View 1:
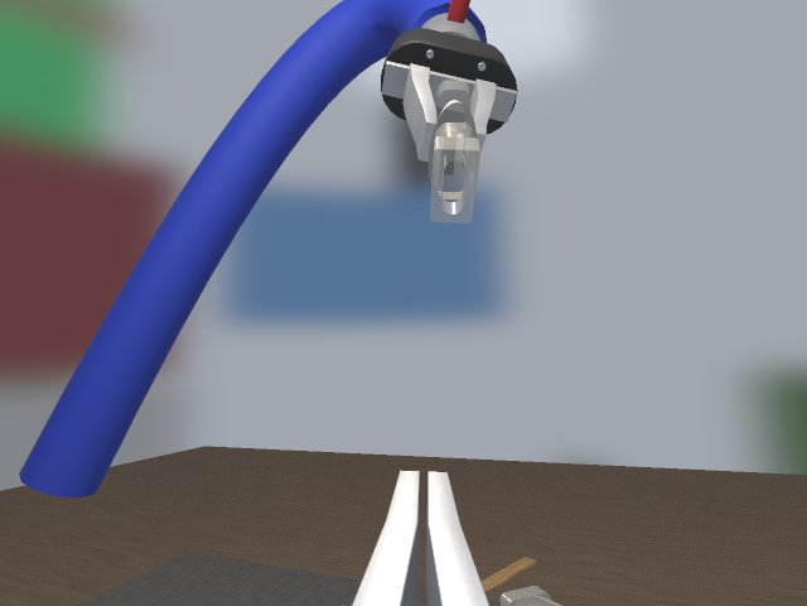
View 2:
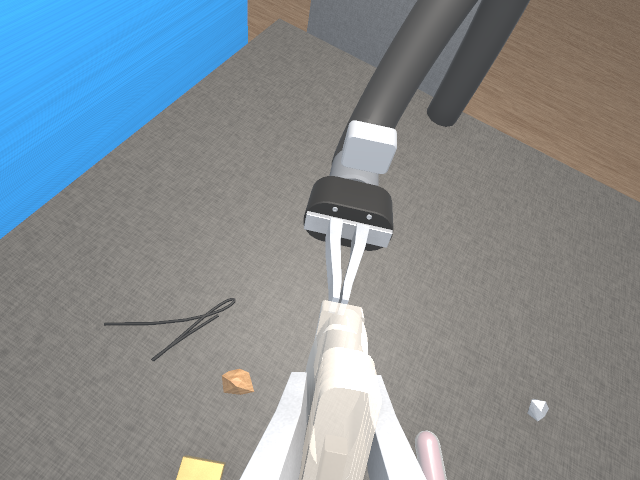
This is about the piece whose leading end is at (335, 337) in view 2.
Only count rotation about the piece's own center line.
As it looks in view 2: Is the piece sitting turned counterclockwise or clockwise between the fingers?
Clockwise
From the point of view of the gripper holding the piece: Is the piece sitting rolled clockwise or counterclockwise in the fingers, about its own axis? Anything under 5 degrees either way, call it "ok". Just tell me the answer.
Clockwise
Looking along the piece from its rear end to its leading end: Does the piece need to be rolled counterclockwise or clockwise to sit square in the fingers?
Counterclockwise
